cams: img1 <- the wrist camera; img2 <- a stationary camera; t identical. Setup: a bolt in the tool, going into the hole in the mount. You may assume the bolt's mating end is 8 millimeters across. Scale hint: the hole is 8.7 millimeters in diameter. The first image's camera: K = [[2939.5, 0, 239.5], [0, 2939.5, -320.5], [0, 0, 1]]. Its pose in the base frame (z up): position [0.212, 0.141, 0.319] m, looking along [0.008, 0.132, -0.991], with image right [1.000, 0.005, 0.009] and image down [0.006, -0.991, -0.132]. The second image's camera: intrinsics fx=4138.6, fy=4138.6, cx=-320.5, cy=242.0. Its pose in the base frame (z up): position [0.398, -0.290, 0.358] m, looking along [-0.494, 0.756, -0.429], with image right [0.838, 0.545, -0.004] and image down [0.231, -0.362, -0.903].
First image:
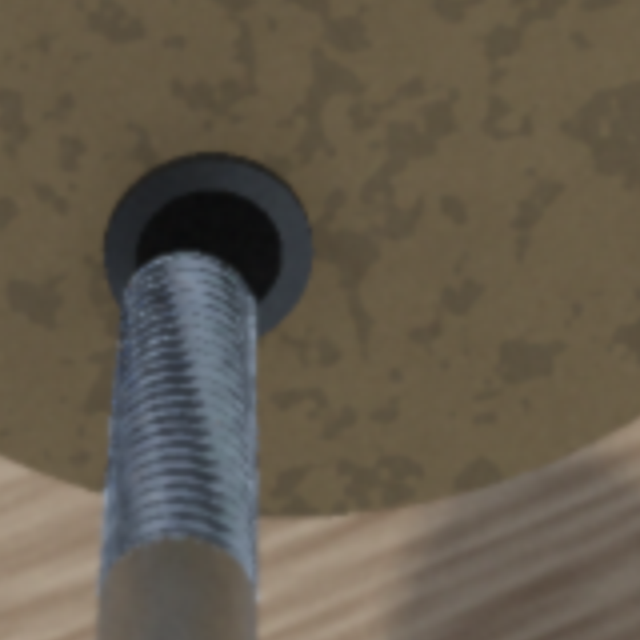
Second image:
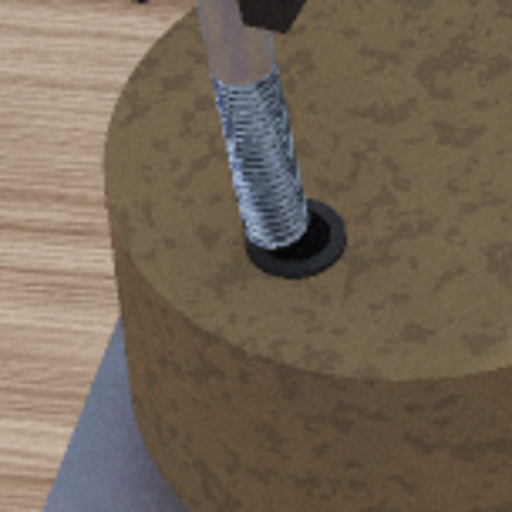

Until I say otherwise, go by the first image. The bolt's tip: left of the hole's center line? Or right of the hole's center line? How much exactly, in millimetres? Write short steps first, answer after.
Tip at (187, 309), hole at (209, 256)
Gap along the axis ≈ 2.9 mm
Pushed straight in, it lands at (184, 285)
Its miss has a component of 28.3 px left
Scale that way ≈ 17.06 px/mm
Offset = 28.3 / 17.06 = 1.7 mm
=> 1.7 mm left
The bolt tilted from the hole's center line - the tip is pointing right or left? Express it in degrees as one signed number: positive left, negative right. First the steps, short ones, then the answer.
Tip at (187, 309)
30 mm back along its center line: (177, 624)
If it were straight, that would be at (225, 608)
The difference has a component of 50.2 px left
At about 20.85 px/mm, that's 50.2 / 20.85 = 2.4 mm
Its rear end leans asin(2.4 / 30) = 5° that way, so its tip points right
=> -5
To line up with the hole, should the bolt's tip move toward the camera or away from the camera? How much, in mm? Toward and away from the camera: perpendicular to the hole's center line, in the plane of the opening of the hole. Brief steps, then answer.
The first image: tip at (187, 309), hole at (209, 256)
The second image: tip at (276, 225), hole at (294, 234)
Let g be the gap along the axis, d the offset away from the first image's camera, and s the offset to the right in the first image
s ≈ -1.7 mm
In the first image it looks 2.8 mm out along the axis: 0.46 g + 0.89 d + 0.01 s = 2.8
In the second image it looks 1.3 mm out along the axis: 0.67 g - 0.7 d - 0.26 s = 1.3
Solving: g = 3.0 mm, d = 1.6 mm
=> 1.6 mm toward
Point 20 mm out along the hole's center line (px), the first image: (235, 434)
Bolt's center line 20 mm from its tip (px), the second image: (252, 111)
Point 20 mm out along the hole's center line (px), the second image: (285, 121)
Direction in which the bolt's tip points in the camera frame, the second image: [0.24, 0.67, 0.71]
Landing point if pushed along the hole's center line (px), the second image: (277, 241)
